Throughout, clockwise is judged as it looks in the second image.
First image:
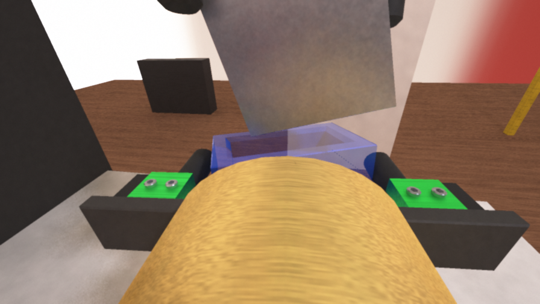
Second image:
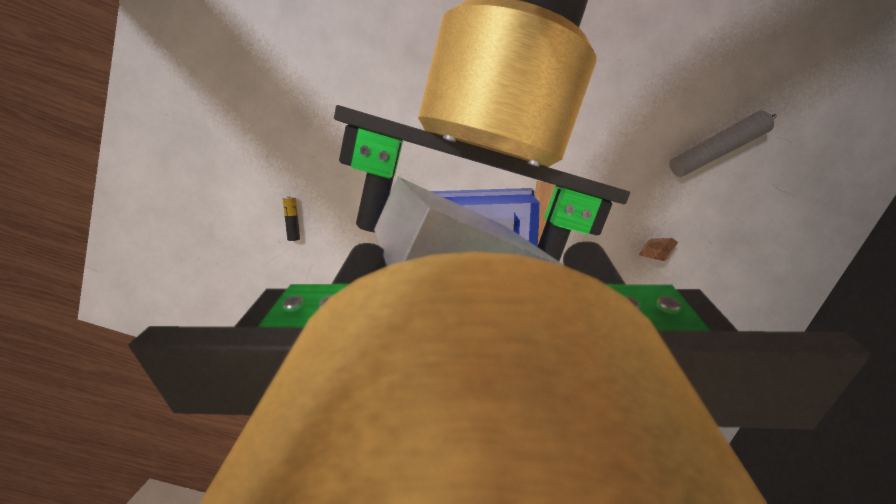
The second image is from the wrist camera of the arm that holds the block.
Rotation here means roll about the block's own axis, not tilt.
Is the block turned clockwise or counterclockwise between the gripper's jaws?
clockwise
